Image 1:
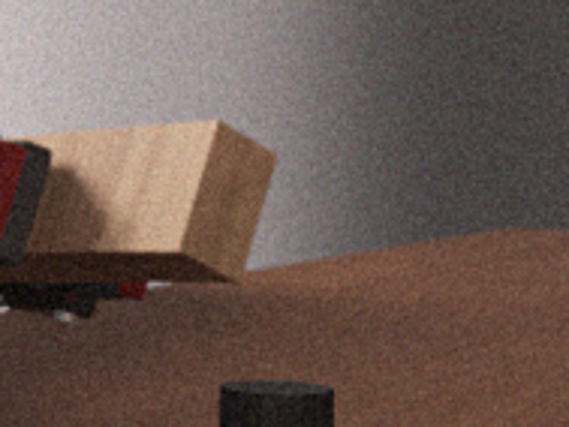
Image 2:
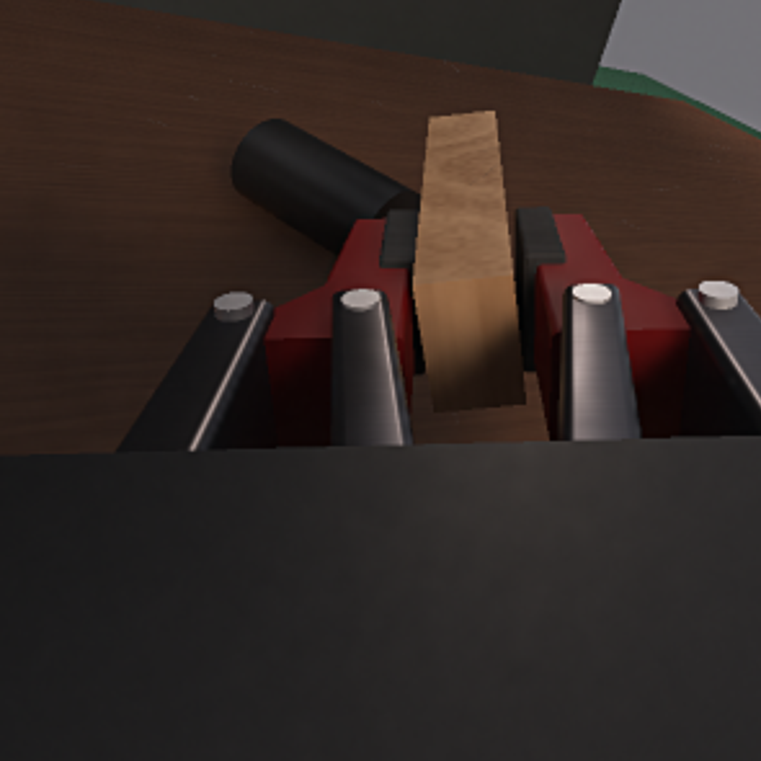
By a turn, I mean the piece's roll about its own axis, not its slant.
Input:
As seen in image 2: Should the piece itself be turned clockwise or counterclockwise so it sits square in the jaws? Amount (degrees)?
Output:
Clockwise, 6°
